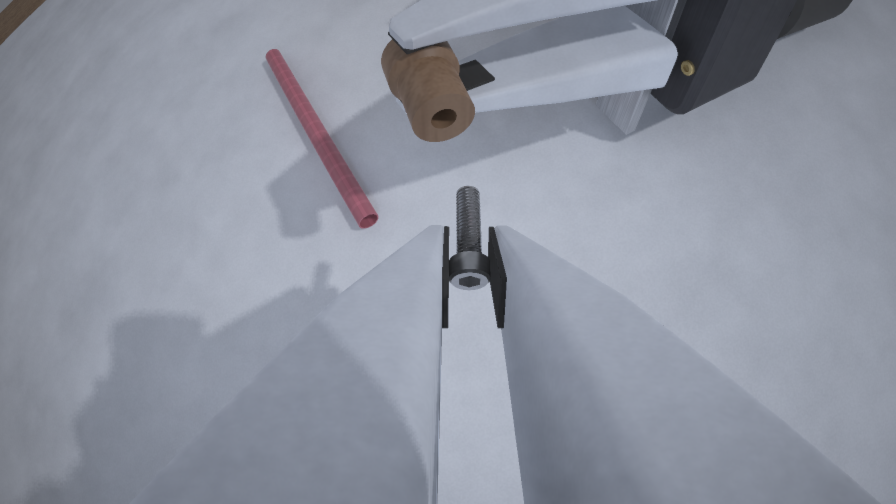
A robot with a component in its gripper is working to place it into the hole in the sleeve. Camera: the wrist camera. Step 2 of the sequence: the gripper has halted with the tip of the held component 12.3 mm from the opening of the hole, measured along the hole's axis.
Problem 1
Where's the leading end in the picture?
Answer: (467, 192)
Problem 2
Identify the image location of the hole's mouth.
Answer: (444, 118)
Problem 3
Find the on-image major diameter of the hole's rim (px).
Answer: 27 px
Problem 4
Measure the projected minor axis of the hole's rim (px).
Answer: 18 px
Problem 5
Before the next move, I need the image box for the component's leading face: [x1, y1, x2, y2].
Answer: [456, 185, 479, 199]
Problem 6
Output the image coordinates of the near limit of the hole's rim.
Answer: (440, 110)
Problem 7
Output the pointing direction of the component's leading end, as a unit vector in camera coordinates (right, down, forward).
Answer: [0.01, -0.85, 0.53]
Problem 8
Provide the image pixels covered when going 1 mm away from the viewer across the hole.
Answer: 3.3
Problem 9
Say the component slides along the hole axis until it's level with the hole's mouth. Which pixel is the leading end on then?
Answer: (449, 150)
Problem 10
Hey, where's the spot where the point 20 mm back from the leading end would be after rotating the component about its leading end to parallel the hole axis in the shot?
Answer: (502, 274)
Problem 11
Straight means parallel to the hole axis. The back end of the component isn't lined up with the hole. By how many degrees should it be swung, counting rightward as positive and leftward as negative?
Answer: +17°
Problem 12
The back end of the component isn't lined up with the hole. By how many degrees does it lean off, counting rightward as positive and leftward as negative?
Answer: -17°
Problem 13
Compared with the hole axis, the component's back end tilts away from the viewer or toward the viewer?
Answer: toward
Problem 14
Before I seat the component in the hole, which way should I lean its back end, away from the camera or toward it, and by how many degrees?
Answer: Away from the camera, by 8 degrees.
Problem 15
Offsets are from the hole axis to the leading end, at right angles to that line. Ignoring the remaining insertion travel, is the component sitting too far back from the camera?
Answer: Yes.
